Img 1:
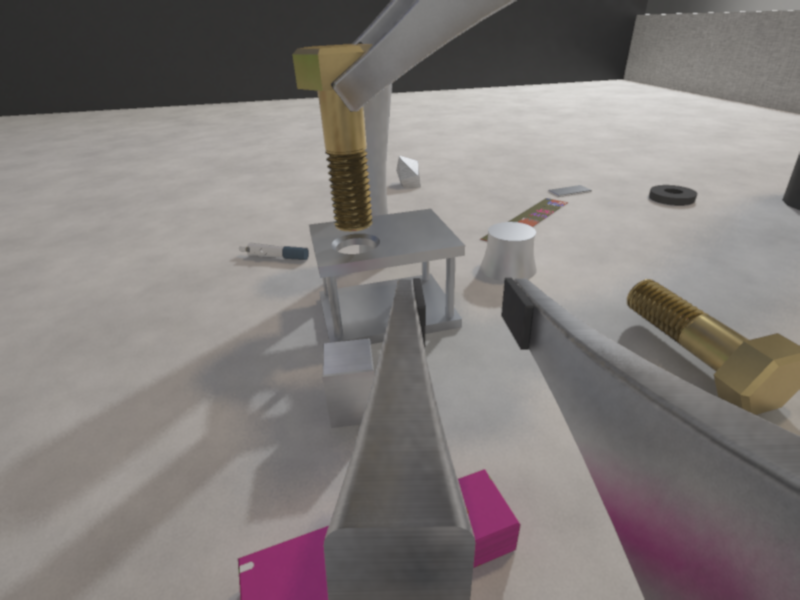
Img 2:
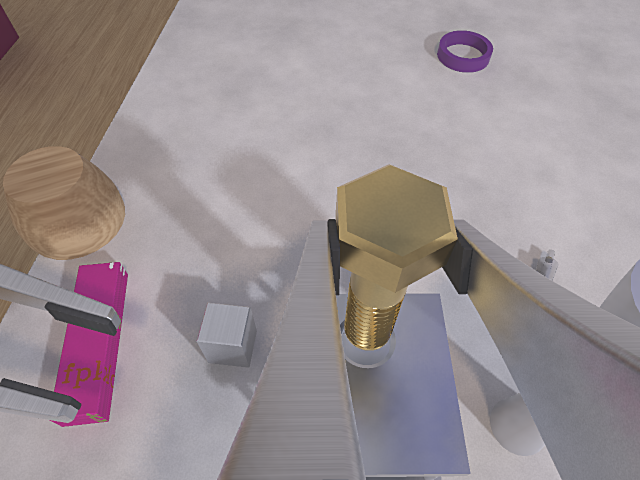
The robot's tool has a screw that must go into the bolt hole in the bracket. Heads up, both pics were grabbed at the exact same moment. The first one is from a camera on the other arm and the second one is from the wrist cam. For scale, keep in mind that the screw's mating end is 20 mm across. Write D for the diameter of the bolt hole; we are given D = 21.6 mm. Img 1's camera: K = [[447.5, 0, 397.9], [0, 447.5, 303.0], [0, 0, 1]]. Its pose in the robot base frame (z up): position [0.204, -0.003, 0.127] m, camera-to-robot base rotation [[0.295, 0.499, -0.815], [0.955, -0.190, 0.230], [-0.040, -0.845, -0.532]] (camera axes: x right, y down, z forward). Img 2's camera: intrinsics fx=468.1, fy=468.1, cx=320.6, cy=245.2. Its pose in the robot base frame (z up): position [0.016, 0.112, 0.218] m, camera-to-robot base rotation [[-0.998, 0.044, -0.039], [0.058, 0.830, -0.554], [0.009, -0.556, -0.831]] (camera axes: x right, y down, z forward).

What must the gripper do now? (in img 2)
It's lined up and straight, so slide it straight in.
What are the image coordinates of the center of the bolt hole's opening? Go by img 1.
[355, 243]
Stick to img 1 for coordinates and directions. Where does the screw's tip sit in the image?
[353, 224]
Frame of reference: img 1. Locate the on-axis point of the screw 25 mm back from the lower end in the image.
[348, 176]
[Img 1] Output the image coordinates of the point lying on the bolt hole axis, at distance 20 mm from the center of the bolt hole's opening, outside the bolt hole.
[352, 206]
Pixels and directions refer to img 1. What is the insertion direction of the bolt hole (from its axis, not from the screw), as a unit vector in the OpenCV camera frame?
[0.04, 0.85, 0.53]
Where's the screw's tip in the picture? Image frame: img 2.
[367, 328]
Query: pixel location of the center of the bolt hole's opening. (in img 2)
[366, 339]
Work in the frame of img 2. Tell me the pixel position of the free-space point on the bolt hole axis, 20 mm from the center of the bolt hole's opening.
[370, 319]
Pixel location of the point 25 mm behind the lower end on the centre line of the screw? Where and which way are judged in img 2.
[374, 300]
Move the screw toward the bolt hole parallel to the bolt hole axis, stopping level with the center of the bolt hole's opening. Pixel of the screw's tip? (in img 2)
[365, 338]
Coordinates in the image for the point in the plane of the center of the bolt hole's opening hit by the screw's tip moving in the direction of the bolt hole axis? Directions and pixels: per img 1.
[355, 243]
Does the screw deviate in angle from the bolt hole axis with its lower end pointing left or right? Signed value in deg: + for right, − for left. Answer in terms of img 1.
0
